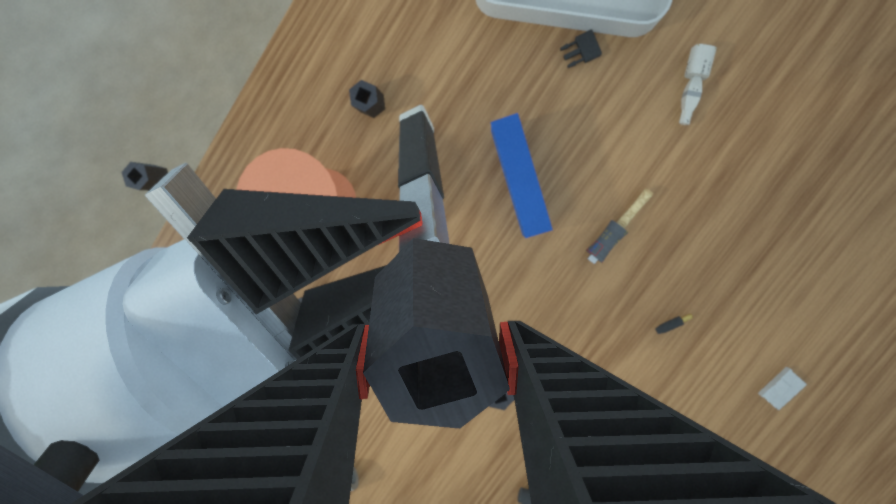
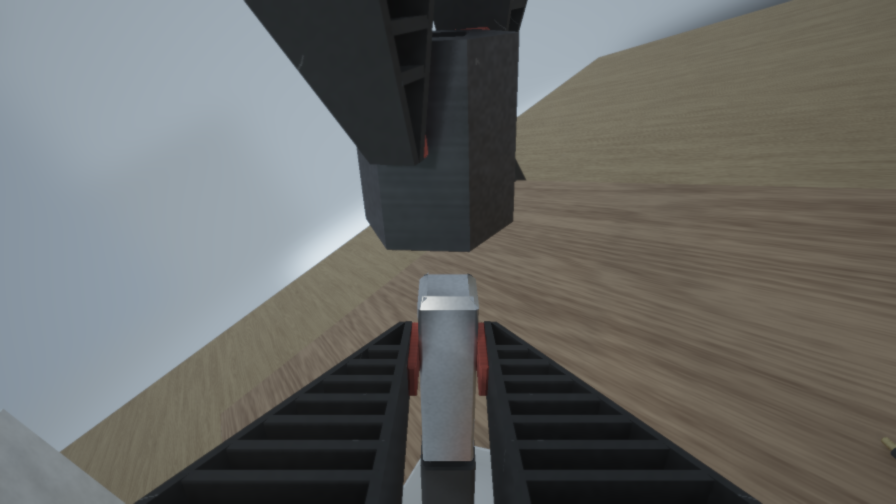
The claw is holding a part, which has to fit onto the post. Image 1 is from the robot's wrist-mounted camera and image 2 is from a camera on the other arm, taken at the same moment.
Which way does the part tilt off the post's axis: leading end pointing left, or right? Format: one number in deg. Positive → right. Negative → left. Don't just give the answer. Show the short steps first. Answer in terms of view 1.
Leading end at (432, 284)
30 mm back along its center line: (437, 365)
If it were straight, that would be at (439, 368)
The difference has a component of 1.7 px left
At about 4.76 px/mm, that's 1.7 / 4.76 = 0.4 mm
Its back end leans asin(0.4 / 30) = 1° that way, so its leading end points right
So: 1

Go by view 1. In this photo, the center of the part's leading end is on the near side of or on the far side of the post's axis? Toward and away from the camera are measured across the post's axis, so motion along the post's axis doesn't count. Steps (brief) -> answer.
View 1: leading end at (432, 284), post at (426, 264)
View 2: leading end at (438, 221), post at (447, 285)
Let g be the gap along the axis, d the offset away from view 1's camera, and s the offset to the right in view 1
s ≈ 1.2 mm
In view 1 it looks 5.5 mm out along the axis: 0.56 g + 0.83 d - 0.01 s = 5.5
In view 2 it looks 12.9 mm out along the axis: 0.85 g - 0.2 d + 0.5 s = 12.9
Solving: g = 13.8 mm, d = -2.7 mm
So: Near side

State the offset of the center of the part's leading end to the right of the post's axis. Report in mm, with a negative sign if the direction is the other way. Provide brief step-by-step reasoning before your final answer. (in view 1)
Leading end at (432, 284), post at (426, 264)
Gap along the axis ≈ 13.9 mm
Pushed straight on, it lands at (429, 256)
Its miss has a component of 4.1 px right
Scale that way ≈ 3.44 px/mm
Offset = 4.1 / 3.44 = 1.2 mm
So: 1.2

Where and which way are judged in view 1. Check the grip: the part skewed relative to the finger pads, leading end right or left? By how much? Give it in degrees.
2° left

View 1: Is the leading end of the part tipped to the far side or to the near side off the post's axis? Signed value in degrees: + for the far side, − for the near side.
2

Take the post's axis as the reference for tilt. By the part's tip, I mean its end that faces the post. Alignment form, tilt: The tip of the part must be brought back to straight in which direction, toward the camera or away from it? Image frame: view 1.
The tip must be brought back 2° toward the camera.

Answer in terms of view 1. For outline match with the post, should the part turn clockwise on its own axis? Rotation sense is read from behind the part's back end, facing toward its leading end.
No

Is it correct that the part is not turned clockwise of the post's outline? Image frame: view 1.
No

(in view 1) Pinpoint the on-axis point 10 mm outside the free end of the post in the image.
(427, 284)

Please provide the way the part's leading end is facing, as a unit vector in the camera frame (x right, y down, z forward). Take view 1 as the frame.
[-0.06, -0.50, 0.86]

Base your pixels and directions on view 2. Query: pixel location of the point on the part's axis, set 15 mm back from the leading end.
(434, 148)

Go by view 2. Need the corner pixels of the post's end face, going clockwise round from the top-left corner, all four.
(424, 272), (471, 272), (473, 298), (422, 298)

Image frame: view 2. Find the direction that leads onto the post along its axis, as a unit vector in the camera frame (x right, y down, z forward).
[0.00, 0.88, 0.47]

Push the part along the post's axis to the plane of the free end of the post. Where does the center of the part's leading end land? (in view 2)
(438, 279)
